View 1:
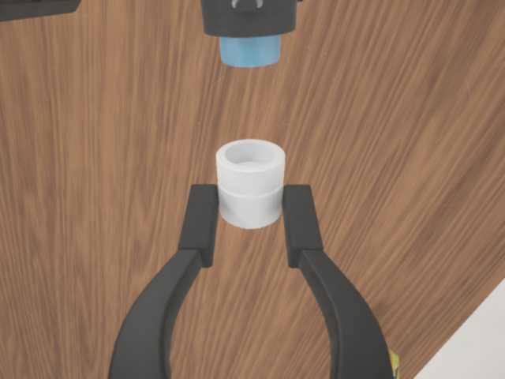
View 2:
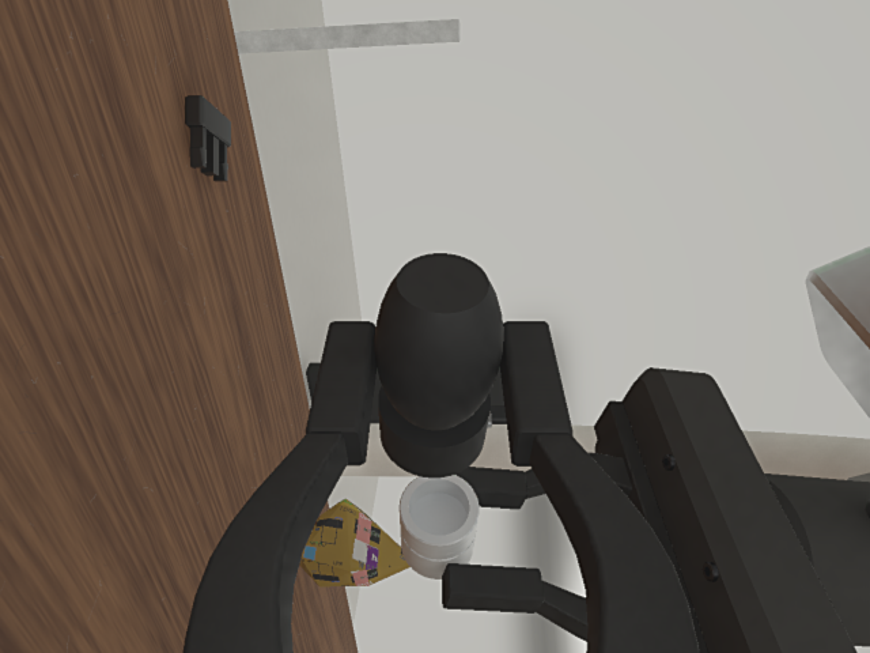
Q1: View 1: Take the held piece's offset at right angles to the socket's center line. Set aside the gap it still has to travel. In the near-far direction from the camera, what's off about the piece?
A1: It's too far from the camera.

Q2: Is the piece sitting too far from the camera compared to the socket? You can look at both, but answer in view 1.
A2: Yes

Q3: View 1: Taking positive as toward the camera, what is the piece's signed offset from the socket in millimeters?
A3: -2.7 mm
